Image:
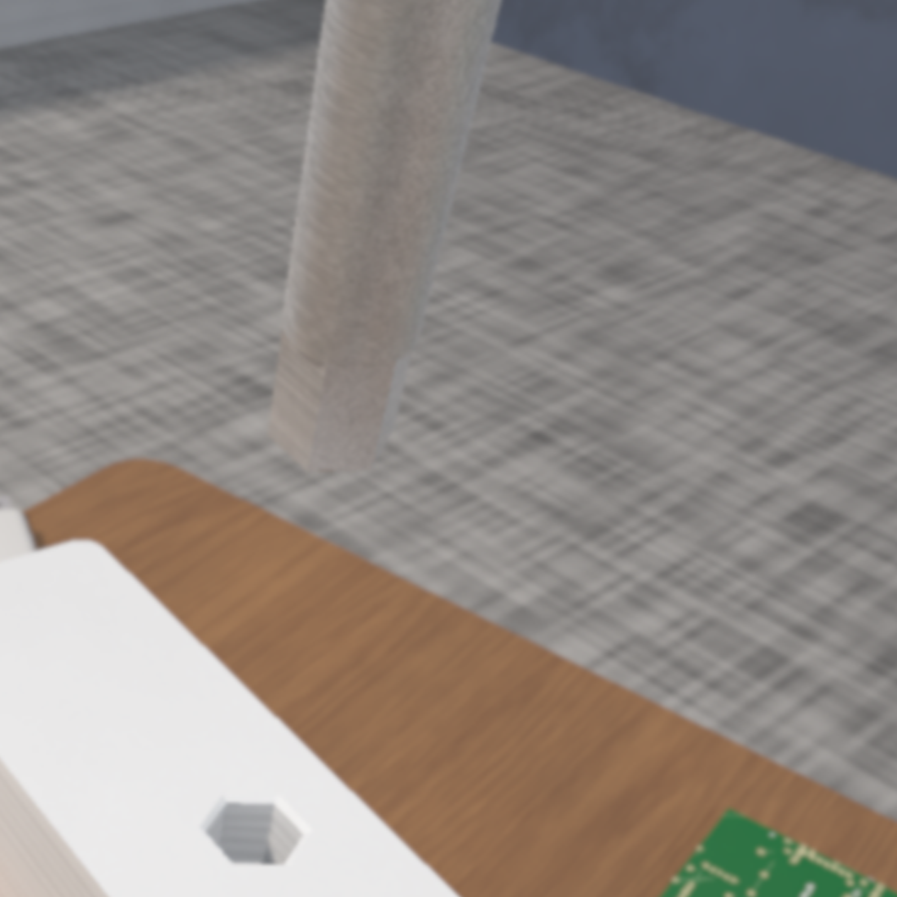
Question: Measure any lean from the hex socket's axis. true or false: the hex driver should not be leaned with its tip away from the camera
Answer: true
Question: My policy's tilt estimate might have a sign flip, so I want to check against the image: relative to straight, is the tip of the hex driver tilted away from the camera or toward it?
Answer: The tip is tilted away from the camera.
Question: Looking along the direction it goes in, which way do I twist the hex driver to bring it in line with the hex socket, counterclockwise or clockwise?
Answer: Twist it 3° clockwise.
